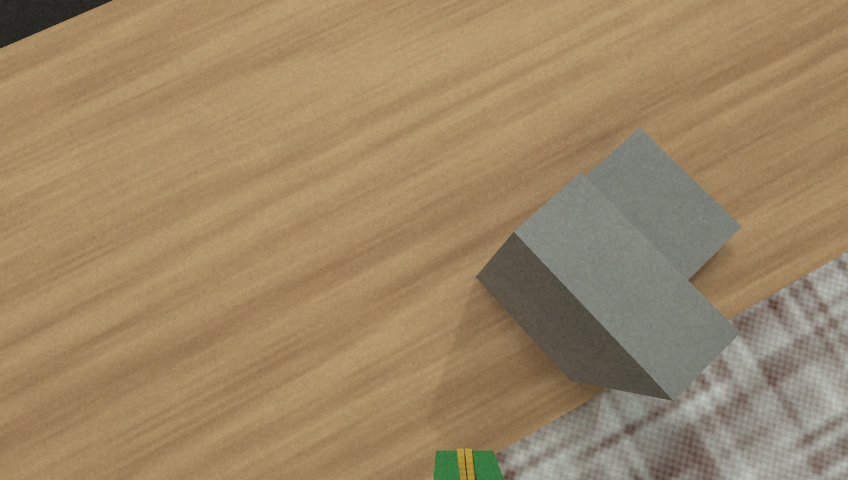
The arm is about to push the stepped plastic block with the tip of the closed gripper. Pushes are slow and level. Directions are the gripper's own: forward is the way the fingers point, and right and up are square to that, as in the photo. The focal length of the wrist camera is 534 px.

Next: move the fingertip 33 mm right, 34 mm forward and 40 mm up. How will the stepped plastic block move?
It slides, and turns clockwise by about 20° (seen from above).

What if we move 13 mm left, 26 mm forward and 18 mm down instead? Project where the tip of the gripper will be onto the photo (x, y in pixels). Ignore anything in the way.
(400, 427)

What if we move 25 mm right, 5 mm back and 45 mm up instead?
(644, 292)

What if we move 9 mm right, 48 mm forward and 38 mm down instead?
(474, 417)
